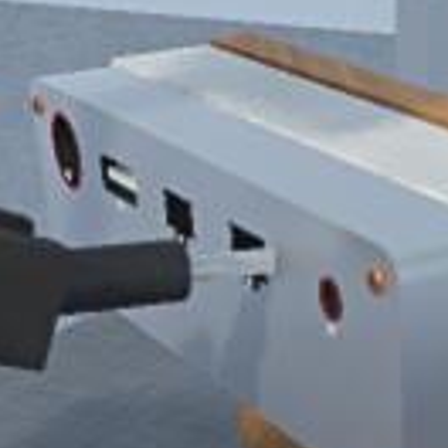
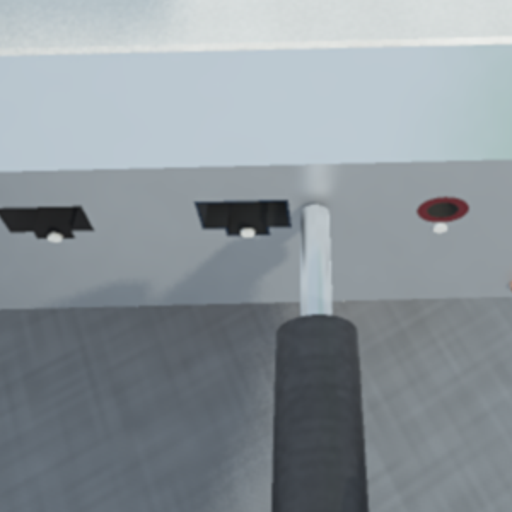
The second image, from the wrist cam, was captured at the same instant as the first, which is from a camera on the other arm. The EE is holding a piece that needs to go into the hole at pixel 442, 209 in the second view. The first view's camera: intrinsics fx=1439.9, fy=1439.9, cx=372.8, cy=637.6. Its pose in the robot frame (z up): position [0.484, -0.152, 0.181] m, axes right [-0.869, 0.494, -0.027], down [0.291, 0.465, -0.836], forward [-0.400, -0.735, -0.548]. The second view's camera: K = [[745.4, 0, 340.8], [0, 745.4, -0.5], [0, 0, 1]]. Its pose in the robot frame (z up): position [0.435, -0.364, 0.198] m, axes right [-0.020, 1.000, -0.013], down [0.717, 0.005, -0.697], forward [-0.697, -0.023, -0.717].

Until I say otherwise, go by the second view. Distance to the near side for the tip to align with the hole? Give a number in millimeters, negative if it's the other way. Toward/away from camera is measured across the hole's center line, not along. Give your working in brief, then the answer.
The second view: tip at (314, 209), hole at (442, 209)
The first view: tip at (273, 260), hole at (330, 299)
Let g be the gap along the axis, d the offset away from the second view's camera, and s the offset to the right in the second view
s ≈ -18.2 mm
In the second view it looks -1.7 mm out along the axis: 0.88 g + 0.47 d + 0.04 s = -1.7
In the first view it looks -8.5 mm across the axis (down is positive): 0.94 d + 0.34 s = -8.5
Solving: g = 0.2 mm, d = -2.5 mm
Final answer: -2.5
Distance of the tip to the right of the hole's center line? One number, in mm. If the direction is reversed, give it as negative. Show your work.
Tip at (314, 209), hole at (442, 209)
Gap along the axis ≈ 0.3 mm
Pushed straight in, it lands at (314, 207)
Its miss has a component of 128.0 px left
Scale that way ≈ 7.05 px/mm
Offset = 128.0 / 7.05 = 18.2 mm
Final answer: -18.2
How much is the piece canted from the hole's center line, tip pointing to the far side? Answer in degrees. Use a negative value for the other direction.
6
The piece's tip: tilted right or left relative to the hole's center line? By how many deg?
Left, 2°
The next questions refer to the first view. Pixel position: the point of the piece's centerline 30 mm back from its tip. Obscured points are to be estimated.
(110, 277)
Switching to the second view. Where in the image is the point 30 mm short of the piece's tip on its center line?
(318, 442)
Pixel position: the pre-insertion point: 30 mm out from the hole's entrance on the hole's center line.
(472, 448)
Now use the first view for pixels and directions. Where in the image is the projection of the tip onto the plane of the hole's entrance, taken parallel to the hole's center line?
(275, 259)
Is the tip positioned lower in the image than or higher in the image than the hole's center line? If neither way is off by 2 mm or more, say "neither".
Higher
